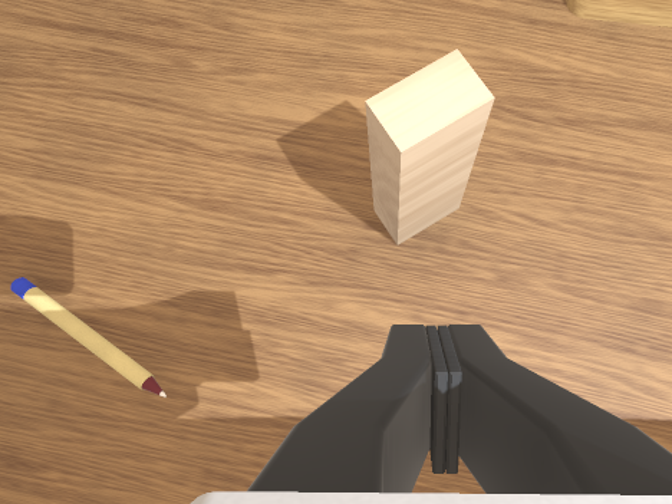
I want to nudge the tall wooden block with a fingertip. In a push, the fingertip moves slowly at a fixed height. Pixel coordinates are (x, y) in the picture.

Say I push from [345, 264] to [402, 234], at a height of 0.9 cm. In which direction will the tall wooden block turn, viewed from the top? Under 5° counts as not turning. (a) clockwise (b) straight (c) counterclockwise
c
